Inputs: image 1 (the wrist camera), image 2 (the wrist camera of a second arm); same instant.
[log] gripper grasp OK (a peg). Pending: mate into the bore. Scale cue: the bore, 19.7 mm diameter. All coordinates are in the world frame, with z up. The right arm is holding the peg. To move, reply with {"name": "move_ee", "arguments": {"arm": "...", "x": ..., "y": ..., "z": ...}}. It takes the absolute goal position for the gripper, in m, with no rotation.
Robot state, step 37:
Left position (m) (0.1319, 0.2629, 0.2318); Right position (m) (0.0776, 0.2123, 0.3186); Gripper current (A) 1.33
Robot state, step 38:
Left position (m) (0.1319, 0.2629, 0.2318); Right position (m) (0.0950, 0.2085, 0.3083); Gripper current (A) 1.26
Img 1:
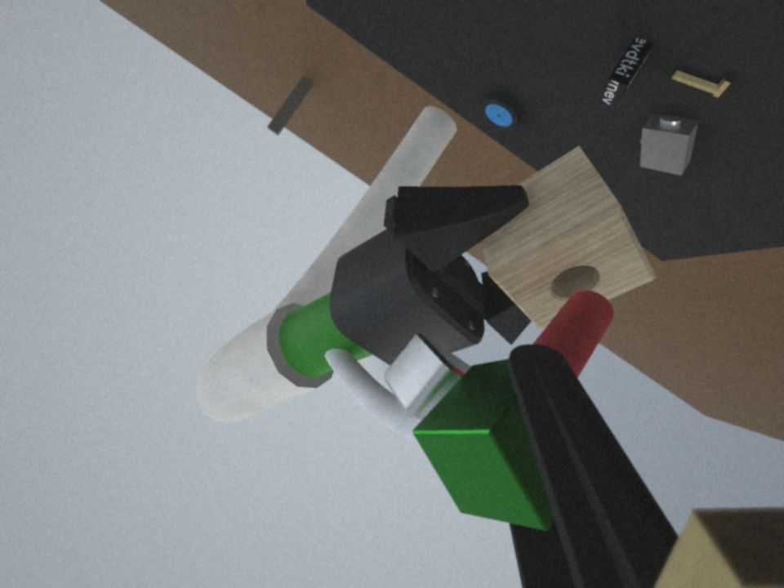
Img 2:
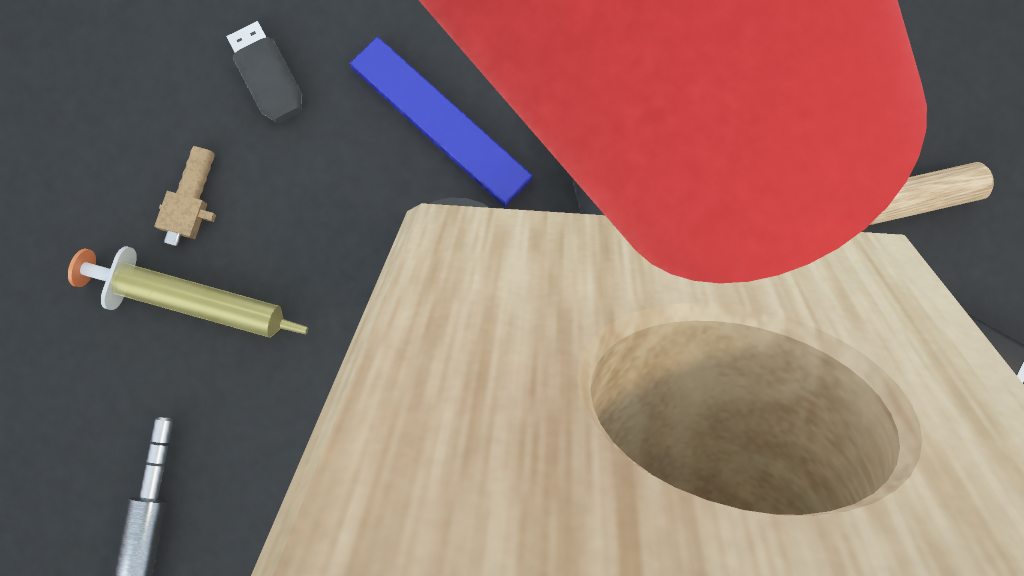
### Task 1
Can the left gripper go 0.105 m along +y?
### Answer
{"name": "move_ee", "arguments": {"arm": "left", "x": 0.1319, "y": 0.3679, "z": 0.2318}}
